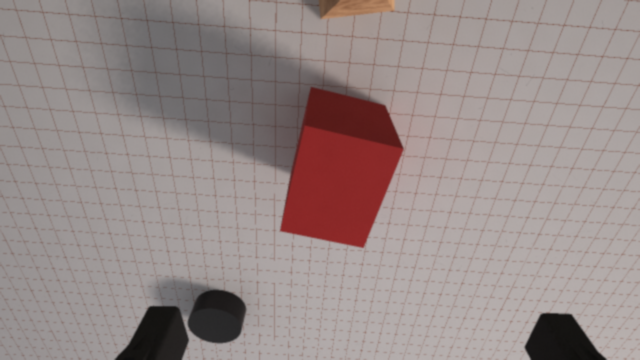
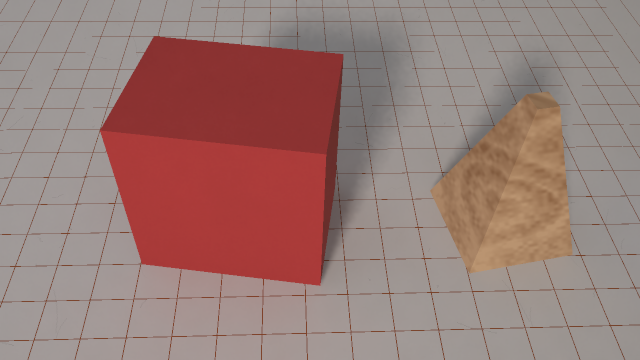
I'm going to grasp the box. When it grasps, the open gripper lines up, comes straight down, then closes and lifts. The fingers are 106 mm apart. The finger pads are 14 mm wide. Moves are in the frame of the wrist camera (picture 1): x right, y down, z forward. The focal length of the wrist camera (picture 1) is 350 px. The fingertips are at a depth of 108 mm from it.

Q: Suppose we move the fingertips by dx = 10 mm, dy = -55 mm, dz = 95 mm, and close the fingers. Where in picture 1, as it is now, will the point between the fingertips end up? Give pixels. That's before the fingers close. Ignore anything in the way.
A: (356, 162)

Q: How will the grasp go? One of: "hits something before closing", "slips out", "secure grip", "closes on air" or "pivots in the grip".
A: secure grip
